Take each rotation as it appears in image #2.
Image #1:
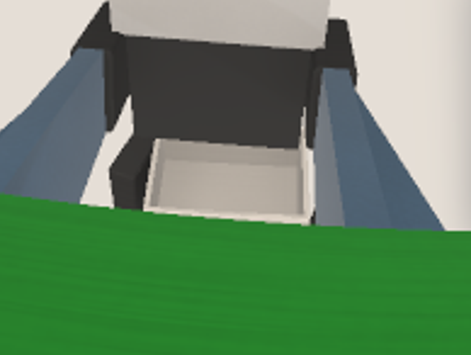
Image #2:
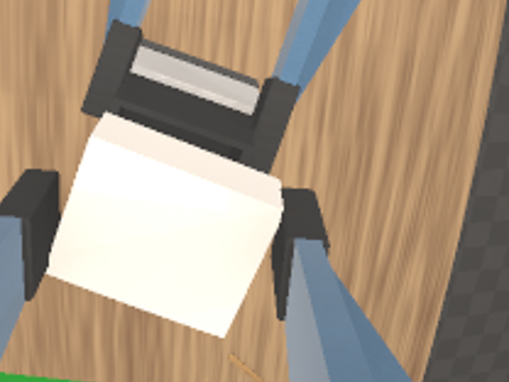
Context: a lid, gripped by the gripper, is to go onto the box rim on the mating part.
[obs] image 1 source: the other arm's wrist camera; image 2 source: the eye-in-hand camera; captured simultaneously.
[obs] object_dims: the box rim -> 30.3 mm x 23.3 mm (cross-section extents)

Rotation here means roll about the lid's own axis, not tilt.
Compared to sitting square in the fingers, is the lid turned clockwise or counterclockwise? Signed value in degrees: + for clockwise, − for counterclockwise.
18
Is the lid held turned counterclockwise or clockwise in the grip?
Clockwise
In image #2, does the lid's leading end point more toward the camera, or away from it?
Away
